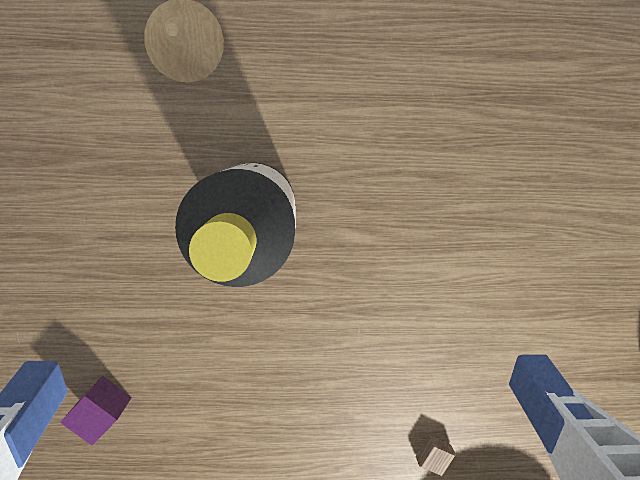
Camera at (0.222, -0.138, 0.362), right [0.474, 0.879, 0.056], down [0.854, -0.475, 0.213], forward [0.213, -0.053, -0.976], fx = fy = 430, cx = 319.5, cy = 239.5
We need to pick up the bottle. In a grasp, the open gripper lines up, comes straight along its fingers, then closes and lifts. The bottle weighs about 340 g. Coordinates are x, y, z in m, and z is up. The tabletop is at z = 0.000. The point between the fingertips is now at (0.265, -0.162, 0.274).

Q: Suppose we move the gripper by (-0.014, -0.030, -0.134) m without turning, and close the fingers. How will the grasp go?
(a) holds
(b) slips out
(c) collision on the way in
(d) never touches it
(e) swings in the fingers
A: a

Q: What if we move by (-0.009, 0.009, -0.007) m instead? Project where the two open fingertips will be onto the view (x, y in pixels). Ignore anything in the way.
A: (89, 312) and (516, 309)

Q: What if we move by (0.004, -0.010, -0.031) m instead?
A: (98, 347) and (436, 343)

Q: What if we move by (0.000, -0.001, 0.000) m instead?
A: (60, 378) and (508, 371)

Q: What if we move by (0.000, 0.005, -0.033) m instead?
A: (137, 310) and (474, 307)
